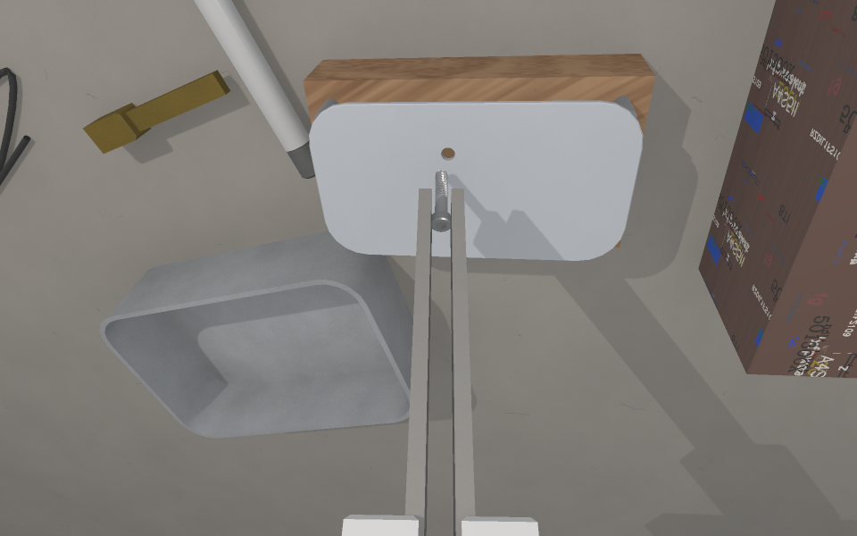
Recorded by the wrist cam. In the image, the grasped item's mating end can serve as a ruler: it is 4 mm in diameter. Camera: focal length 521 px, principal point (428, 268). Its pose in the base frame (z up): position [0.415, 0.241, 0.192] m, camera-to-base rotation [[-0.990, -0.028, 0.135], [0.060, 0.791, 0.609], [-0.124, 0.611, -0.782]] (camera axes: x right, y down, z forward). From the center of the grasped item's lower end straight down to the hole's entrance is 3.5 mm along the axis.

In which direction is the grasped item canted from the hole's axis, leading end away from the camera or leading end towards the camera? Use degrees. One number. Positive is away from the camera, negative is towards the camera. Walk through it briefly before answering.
Leading end at (441, 174)
20 mm back along its center line: (441, 219)
If it were straight, that would be at (434, 206)
The difference has a component of 12.4 px away from the camera
At about 2.88 px/mm, that's 12.4 / 2.88 = 4.3 mm
Its rear end leans asin(4.3 / 20) = 12° that way, so its leading end points towards the camera
Final answer: -12
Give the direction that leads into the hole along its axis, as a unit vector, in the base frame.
[0.00, 0.00, -1.00]
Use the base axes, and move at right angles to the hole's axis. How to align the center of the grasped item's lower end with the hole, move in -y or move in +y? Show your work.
Move right ≈ 0.7 mm, along [-0.97, 0.24, 0.00]
Move away from the camera ≈ -5.6 mm, along [0.24, 0.97, 0.00]
y: 0.7 × 0.24 + -5.6 × 0.97 = -5.3 mm
Final answer: -y
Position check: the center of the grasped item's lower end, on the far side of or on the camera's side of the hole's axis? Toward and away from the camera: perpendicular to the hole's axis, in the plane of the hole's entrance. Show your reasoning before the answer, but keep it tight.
Leading end at (441, 174), hole at (448, 154)
Gap along the axis ≈ 3.5 mm
Pushed straight in, it lands at (442, 169)
Its miss has a component of 15.8 px away from the camera
Scale that way ≈ 2.81 px/mm
Offset = 15.8 / 2.81 = 5.6 mm
Final answer: Far side
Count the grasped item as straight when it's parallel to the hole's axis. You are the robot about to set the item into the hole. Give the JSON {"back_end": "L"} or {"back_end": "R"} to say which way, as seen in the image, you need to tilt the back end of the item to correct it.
{"back_end": "L"}
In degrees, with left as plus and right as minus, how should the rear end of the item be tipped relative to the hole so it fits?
+8°
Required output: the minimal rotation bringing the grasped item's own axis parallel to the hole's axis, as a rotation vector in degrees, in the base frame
[14, 5, 0]
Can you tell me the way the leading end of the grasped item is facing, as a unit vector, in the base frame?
[0.09, -0.24, -0.97]
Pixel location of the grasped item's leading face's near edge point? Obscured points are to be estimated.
(442, 169)
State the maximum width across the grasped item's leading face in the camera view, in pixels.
12
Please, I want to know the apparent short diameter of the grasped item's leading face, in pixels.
9
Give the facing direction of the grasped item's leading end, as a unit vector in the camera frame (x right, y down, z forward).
[0.02, -0.78, 0.62]
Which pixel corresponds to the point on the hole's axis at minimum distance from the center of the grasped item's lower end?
(447, 159)
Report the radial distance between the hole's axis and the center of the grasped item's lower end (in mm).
5.6
